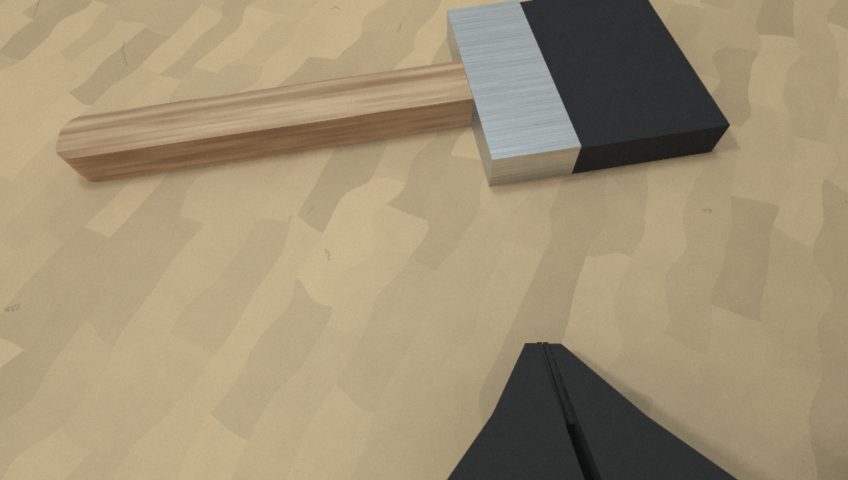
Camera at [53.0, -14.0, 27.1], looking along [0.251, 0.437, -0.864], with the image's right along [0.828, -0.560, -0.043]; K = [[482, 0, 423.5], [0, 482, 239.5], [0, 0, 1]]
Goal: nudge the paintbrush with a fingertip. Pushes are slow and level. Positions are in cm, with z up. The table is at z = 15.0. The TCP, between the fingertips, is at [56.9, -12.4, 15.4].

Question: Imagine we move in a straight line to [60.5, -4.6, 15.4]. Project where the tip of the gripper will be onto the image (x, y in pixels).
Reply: [469, 103]

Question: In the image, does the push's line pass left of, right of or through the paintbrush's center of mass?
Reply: Through it

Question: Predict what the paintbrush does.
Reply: It slides along with almost no turn.
